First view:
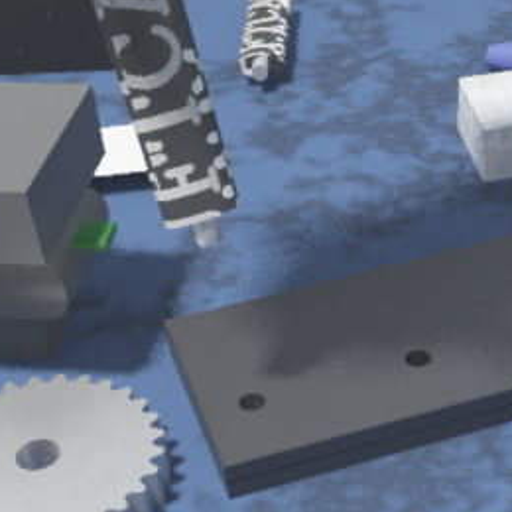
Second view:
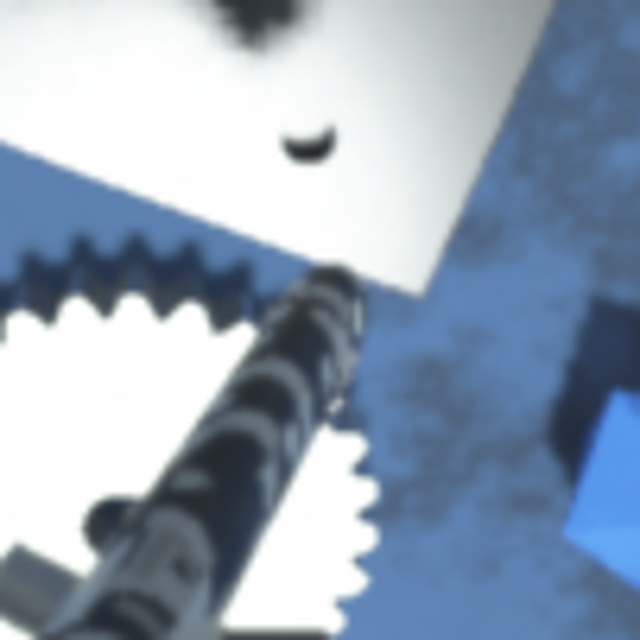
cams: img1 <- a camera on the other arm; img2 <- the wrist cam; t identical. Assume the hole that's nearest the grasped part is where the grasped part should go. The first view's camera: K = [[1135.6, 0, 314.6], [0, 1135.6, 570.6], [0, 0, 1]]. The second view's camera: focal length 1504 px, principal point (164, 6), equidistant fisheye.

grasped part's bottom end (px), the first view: (211, 241)
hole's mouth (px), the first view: (252, 402)
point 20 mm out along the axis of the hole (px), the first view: (242, 331)
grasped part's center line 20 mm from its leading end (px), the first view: (181, 143)
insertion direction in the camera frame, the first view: [0.07, 0.67, 0.74]
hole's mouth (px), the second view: (308, 139)
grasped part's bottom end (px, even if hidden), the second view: (319, 326)
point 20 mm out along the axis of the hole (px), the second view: (328, 200)
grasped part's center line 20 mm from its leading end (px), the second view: (255, 435)
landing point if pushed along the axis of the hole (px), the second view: (280, 165)
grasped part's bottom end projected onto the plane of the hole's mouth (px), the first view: (235, 401)
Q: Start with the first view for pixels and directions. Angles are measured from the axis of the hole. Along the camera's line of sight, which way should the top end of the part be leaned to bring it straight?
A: Toward the camera
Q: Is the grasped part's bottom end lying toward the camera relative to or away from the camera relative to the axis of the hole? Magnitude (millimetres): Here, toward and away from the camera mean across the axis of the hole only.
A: away, 1.0 mm
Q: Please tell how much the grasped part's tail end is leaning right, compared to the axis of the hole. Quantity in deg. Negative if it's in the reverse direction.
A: -8
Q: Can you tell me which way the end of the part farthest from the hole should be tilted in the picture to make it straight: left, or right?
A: Right
